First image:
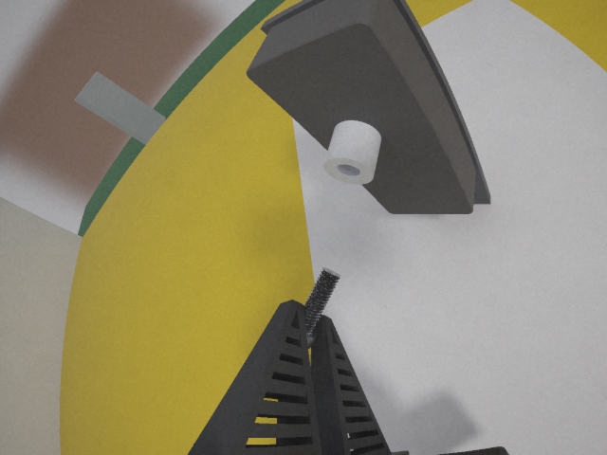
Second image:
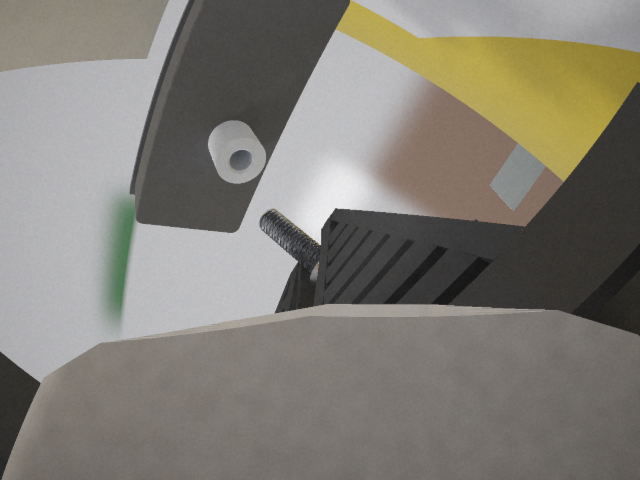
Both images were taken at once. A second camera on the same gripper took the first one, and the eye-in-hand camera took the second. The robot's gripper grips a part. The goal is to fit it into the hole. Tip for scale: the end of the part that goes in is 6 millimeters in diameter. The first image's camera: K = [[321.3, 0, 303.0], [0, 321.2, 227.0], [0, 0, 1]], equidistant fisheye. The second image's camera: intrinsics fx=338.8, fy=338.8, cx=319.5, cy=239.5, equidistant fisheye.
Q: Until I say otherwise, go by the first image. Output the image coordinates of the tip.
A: [332, 271]
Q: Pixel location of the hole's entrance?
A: [348, 171]
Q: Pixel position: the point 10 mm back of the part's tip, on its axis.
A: [316, 302]
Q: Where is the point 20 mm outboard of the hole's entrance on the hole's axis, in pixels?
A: [332, 231]
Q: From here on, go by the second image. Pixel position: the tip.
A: [267, 218]
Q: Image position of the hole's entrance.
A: [241, 161]
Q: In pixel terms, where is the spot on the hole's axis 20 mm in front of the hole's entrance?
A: [260, 197]
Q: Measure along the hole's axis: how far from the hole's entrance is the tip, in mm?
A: 32 mm
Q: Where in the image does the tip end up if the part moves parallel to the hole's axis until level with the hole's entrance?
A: [235, 155]
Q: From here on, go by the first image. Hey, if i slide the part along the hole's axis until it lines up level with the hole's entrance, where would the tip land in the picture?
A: [357, 173]
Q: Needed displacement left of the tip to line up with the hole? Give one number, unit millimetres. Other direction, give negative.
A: +3
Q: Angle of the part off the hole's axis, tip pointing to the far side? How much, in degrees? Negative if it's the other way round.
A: -16.8
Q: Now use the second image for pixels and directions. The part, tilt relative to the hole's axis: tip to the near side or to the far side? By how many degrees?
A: Near side, 9.6°
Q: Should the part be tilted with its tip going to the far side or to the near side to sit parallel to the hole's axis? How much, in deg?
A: Far side, 9.6°
